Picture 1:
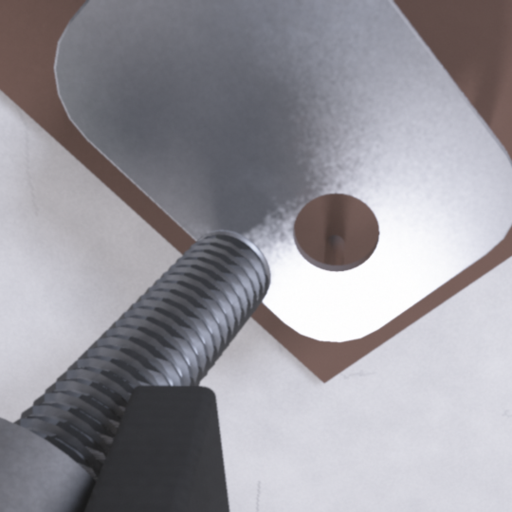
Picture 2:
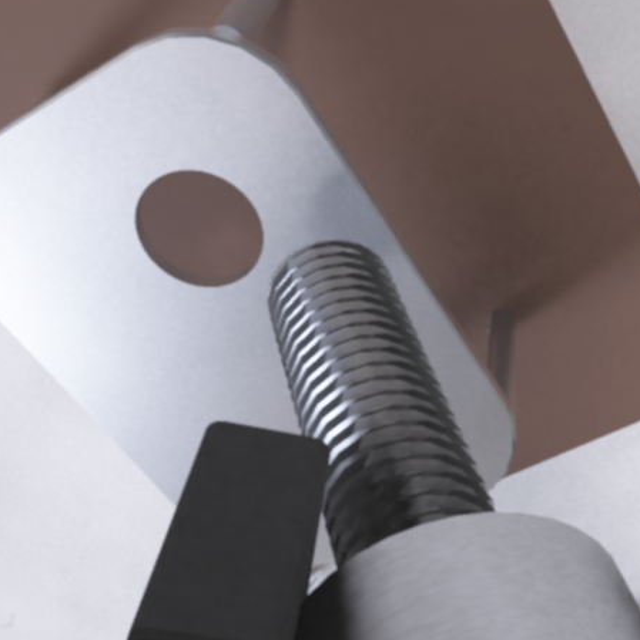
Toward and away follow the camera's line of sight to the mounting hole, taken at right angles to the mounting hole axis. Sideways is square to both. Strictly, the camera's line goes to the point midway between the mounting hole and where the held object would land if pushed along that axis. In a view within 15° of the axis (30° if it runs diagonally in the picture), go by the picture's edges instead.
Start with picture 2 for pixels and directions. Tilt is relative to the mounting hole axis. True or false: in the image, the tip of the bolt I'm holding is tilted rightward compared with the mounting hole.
False
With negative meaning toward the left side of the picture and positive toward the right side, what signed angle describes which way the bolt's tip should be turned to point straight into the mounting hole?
+16.8°
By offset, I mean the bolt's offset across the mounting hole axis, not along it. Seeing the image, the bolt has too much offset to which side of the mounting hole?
The right
